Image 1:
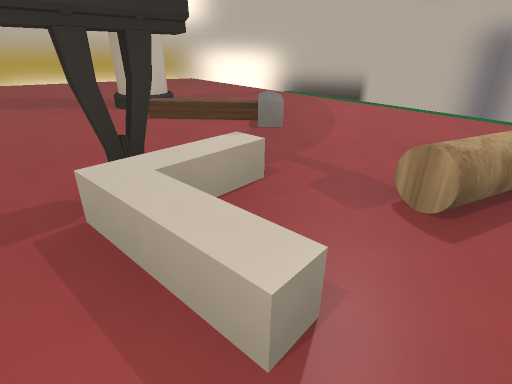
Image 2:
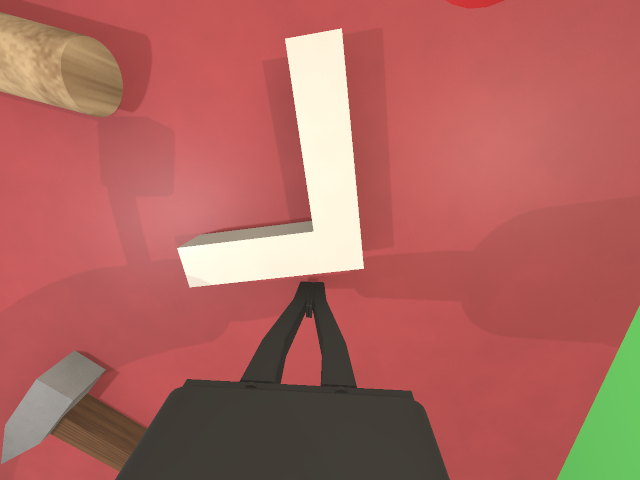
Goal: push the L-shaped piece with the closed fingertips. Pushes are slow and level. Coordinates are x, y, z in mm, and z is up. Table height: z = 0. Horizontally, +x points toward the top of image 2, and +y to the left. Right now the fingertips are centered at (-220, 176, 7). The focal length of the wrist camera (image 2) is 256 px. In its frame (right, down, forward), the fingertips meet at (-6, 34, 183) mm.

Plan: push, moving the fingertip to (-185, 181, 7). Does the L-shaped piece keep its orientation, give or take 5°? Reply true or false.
true
